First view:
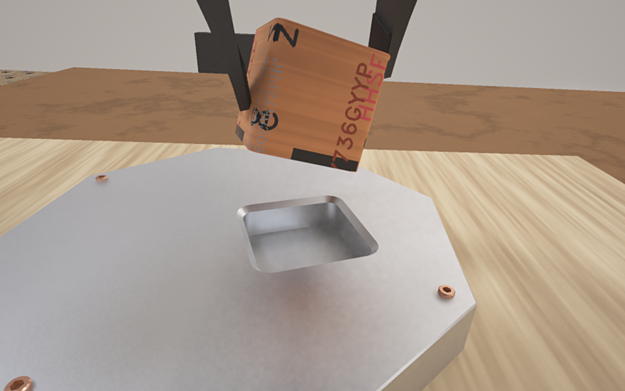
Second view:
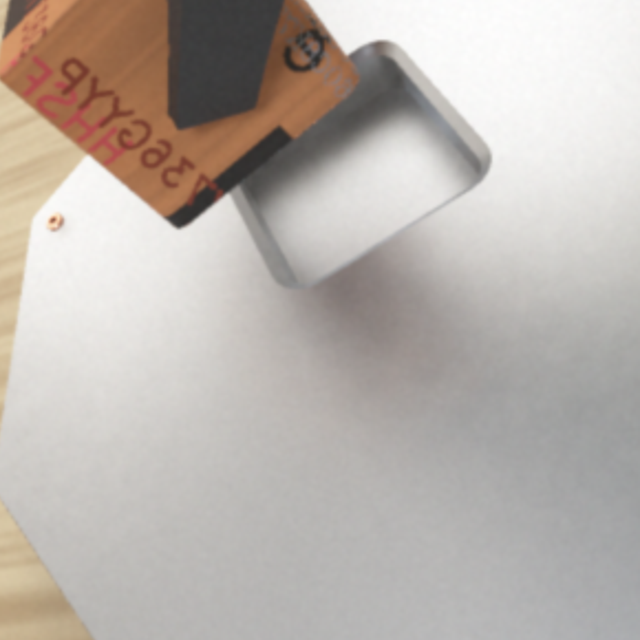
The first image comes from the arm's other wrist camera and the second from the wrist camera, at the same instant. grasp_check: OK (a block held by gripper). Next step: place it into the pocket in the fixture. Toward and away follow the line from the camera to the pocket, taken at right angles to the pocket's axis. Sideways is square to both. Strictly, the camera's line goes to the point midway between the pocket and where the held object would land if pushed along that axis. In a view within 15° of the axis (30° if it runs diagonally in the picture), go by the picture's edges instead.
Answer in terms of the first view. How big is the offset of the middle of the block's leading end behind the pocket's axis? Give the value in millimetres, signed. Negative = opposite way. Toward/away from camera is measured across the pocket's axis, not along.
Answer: 7.3

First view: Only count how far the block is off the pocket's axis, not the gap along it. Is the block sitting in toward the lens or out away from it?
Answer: out
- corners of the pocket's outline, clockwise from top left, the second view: [218, 150], [381, 40], [489, 166], [291, 287]
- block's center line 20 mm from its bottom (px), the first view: [307, 87]

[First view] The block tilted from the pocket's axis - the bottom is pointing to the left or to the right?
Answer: left
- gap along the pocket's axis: 23.9 mm

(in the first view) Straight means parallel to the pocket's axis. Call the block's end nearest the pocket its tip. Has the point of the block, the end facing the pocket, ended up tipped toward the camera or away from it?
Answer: Toward the camera

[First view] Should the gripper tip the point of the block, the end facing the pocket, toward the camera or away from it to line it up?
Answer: Away from it
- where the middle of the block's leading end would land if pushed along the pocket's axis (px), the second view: [302, 190]
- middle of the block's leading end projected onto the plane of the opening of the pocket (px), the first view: [291, 216]
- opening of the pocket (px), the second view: [338, 157]
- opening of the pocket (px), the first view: [303, 227]
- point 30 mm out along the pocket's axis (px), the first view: [305, 140]
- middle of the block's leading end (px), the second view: [244, 109]
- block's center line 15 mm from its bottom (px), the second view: [178, 43]
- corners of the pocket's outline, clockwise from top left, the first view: [241, 208], [334, 196], [376, 250], [260, 270]
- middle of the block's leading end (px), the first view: [292, 151]

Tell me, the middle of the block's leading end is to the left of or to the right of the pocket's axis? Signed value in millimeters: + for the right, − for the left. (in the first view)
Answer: -4.0

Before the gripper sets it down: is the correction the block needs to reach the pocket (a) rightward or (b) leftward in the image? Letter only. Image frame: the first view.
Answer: a
